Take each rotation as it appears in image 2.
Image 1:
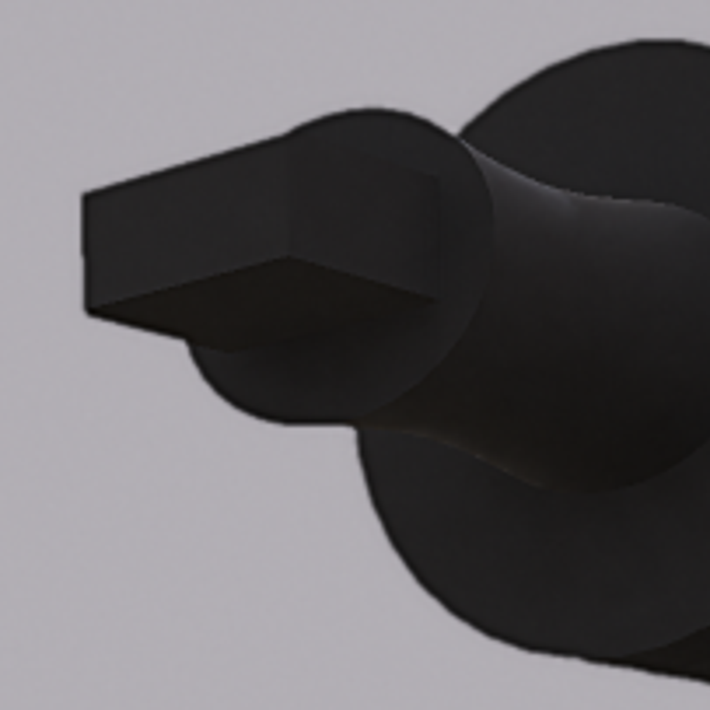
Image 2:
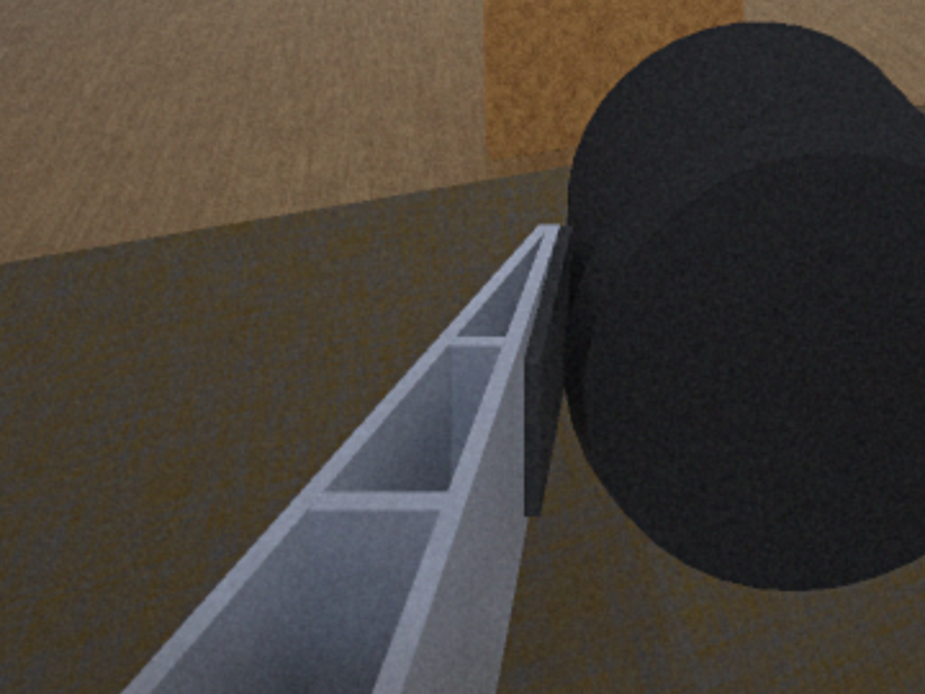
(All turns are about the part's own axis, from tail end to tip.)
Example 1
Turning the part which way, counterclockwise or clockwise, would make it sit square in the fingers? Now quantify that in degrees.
clockwise, 5°
